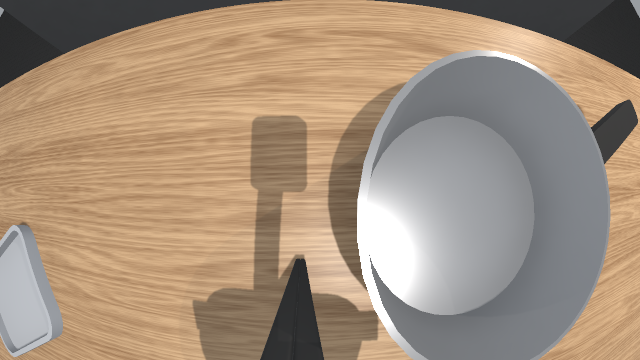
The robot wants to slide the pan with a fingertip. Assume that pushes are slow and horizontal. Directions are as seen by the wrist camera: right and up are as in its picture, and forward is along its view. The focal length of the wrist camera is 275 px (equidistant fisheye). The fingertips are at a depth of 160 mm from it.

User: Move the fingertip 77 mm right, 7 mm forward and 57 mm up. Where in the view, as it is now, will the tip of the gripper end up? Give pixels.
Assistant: (422, 166)

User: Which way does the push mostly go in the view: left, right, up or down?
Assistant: right

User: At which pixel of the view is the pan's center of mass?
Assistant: (486, 211)

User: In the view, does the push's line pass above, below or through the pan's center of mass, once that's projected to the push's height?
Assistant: Above it

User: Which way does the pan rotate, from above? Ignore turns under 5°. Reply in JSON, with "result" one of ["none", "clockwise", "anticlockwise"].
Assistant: {"result": "clockwise"}

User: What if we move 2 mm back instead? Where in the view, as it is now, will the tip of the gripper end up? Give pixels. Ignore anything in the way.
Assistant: (300, 262)

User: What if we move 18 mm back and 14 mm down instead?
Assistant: (299, 294)

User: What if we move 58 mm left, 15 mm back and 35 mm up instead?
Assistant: (196, 205)
